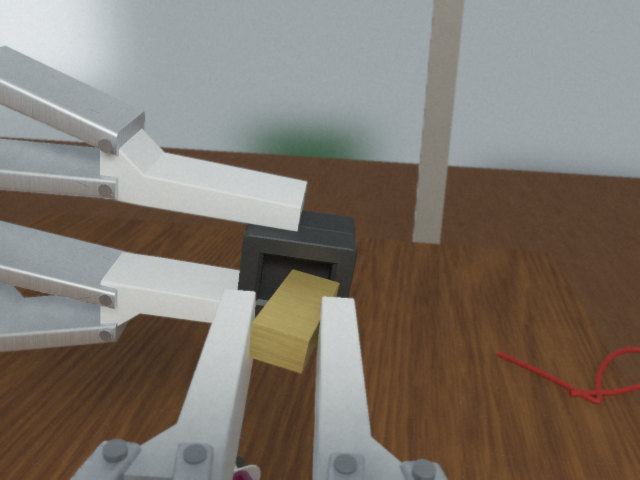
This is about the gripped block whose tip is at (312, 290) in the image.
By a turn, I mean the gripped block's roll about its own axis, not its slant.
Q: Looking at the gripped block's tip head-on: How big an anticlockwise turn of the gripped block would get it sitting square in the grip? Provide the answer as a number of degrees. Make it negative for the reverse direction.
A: -8

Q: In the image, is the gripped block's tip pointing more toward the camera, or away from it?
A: away

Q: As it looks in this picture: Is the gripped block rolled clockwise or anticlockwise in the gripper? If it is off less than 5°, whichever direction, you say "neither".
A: clockwise
